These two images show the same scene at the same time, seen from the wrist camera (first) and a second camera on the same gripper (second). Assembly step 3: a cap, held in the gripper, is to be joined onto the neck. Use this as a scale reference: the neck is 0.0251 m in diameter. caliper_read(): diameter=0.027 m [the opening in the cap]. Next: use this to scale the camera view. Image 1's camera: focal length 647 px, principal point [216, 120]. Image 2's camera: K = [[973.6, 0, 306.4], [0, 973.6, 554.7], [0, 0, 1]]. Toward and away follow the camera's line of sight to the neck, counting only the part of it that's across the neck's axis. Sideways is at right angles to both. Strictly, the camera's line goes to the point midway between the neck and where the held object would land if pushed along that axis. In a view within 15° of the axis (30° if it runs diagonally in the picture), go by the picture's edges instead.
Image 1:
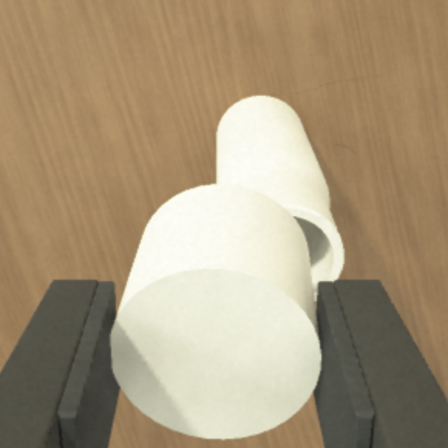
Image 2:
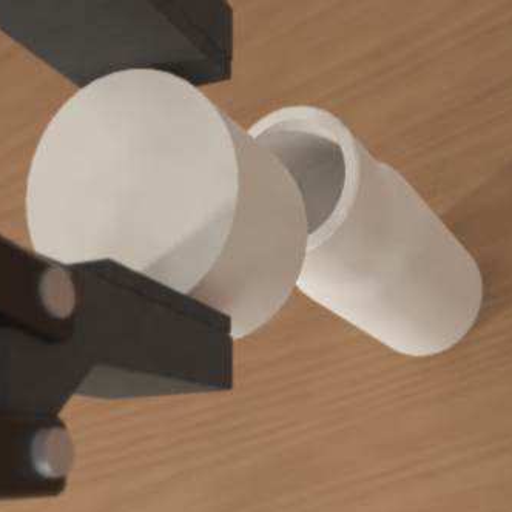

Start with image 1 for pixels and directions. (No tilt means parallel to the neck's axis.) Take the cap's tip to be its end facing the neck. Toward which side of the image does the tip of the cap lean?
Right
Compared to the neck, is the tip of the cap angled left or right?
Right.
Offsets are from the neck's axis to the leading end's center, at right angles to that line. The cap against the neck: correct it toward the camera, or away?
away
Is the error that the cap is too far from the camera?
No
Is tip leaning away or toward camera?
toward
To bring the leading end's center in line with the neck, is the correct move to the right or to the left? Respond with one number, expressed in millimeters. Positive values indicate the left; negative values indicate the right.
-11.9
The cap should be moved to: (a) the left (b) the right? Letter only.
b
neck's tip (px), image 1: [284, 260]
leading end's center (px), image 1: [224, 259]
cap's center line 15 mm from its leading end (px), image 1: [219, 309]
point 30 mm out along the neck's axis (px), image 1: [302, 351]
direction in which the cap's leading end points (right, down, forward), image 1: [0.07, -0.36, 0.93]
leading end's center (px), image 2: [213, 241]
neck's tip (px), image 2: [288, 180]
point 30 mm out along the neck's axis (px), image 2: [197, 104]
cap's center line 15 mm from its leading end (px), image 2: [169, 216]
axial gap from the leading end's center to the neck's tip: 12.4 mm
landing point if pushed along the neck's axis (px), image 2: [249, 263]
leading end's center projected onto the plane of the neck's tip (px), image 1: [223, 229]
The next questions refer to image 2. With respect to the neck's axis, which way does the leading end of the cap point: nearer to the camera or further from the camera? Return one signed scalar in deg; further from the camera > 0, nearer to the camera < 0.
5.3
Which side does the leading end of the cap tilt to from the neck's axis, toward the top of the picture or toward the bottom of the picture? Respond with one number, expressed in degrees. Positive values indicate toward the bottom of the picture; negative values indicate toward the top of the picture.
-0.8
